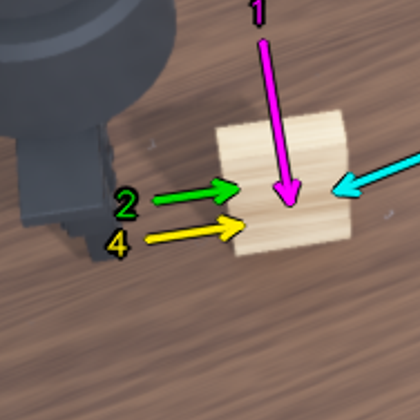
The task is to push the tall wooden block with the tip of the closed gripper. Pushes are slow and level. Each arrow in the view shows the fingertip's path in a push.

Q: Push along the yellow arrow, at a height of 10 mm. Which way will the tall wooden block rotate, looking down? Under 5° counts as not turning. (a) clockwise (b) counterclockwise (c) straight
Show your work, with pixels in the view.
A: The push goes from [148, 239] to [240, 225].
In the view, it goes mostly right.
The center of mass is at [286, 185]. Projected to the push's height, it's at [289, 217].
The push's line passes through the center of mass.
Pushing right, through the center of mass, slides it with almost no turn.
Answer: c
